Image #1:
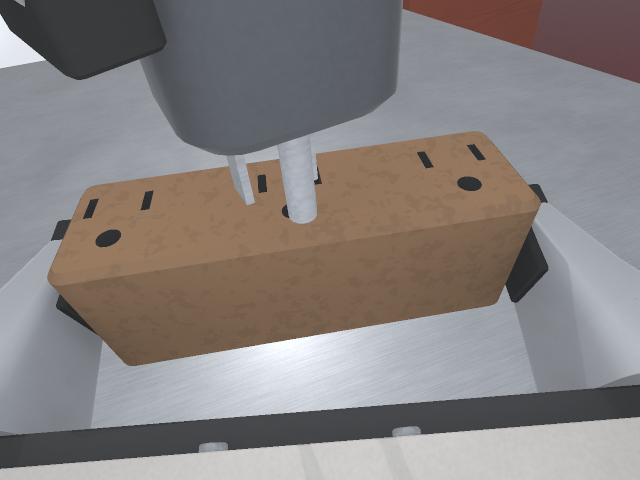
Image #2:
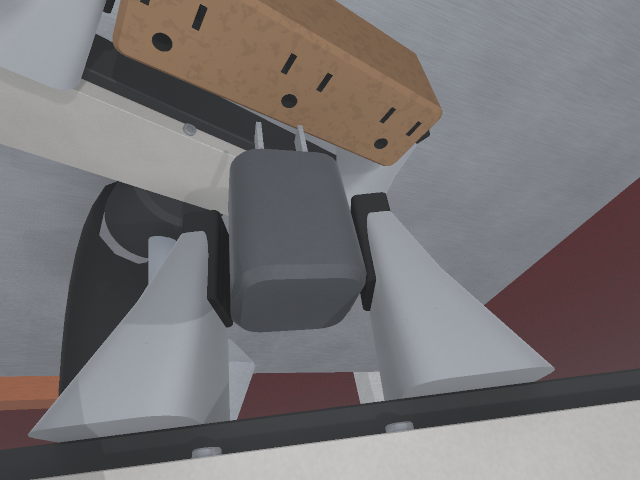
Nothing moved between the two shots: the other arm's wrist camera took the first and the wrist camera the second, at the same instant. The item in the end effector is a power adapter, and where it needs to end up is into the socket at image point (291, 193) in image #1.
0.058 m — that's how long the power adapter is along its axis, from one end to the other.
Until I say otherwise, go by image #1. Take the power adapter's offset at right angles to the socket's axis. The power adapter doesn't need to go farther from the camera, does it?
Yes, it does.
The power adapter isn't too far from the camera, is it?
No, it isn't.
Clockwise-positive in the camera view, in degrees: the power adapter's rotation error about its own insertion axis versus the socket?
-21°
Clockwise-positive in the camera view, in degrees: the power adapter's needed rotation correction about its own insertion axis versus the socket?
21°
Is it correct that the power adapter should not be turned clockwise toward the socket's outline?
No
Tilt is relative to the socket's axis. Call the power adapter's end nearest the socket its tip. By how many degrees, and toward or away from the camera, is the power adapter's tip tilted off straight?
3 degrees, toward the camera.
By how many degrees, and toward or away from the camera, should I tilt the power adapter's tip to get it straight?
3 degrees, away from the camera.
